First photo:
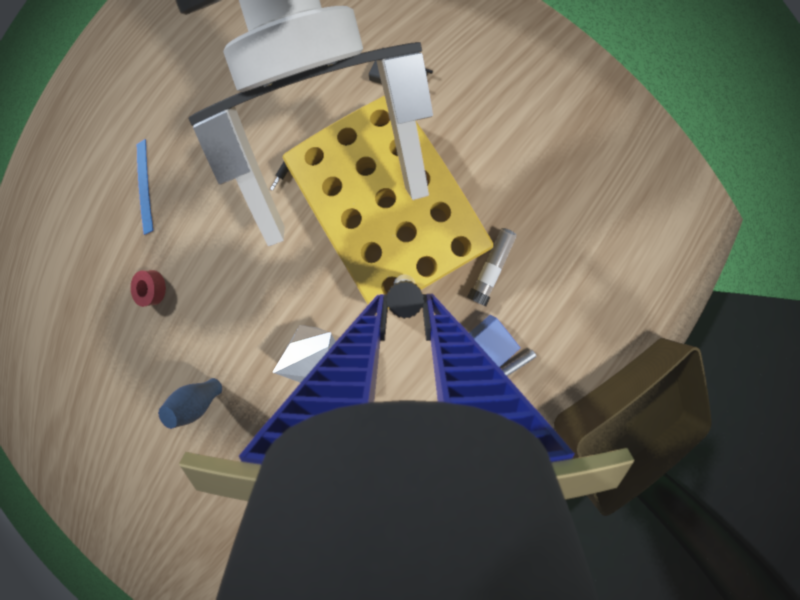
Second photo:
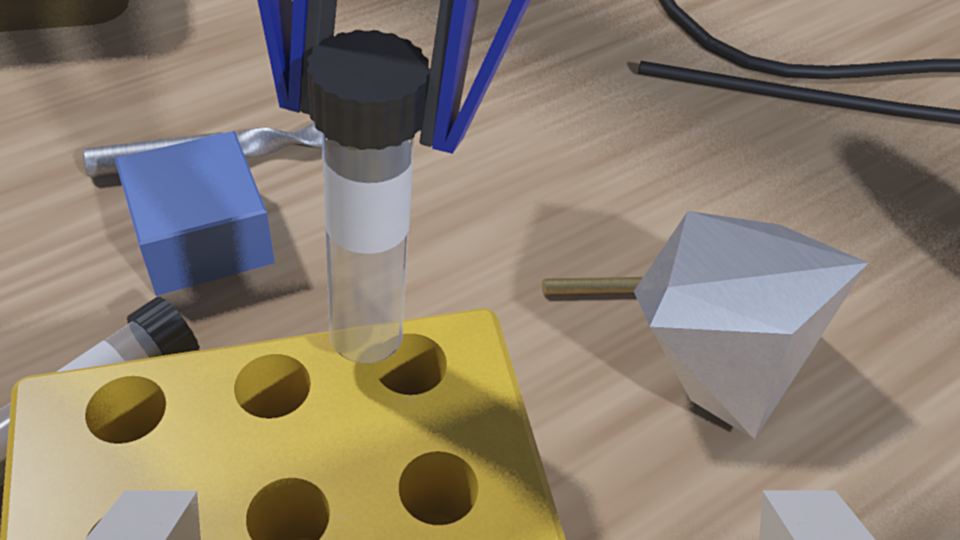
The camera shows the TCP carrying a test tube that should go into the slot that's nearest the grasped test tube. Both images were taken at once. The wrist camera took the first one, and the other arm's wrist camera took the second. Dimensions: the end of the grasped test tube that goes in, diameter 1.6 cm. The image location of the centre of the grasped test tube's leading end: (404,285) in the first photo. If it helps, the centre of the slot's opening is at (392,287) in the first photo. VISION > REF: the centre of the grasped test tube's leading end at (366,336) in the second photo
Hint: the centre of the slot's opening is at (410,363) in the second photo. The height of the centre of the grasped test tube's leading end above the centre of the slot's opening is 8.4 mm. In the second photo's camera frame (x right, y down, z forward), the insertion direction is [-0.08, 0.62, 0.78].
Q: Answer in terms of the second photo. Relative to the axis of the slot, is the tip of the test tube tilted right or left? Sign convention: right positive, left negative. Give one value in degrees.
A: -1
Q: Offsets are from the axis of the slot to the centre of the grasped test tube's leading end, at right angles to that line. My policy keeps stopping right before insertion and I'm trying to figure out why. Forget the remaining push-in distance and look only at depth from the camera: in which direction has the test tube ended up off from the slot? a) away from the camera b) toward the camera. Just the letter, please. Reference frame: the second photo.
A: a
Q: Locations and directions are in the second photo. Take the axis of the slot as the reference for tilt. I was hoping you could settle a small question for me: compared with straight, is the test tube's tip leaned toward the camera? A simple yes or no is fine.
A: Yes
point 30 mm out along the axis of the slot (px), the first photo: (390,289)
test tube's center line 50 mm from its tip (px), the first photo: (405,294)
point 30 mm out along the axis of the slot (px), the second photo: (413,283)
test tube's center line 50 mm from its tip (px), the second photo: (368,166)
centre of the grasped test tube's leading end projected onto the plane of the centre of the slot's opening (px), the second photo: (366,357)
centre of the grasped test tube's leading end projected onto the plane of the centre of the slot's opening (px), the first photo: (404,284)
